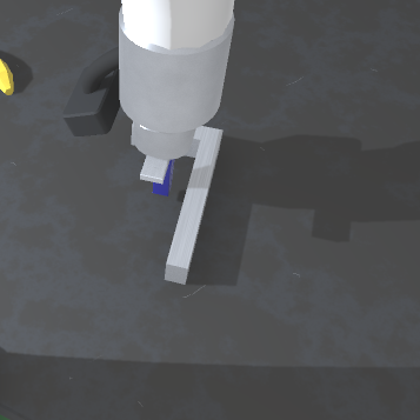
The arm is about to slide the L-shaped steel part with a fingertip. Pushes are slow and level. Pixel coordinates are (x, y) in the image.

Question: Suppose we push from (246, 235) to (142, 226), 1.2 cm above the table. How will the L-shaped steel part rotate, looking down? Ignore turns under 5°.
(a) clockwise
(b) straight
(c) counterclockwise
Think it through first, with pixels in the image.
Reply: In the image, it goes mostly left.
The center of mass is at (186, 180).
The push's line passes below the center of mass.
Pushing left, below the center of mass, turns it clockwise.
Answer: a
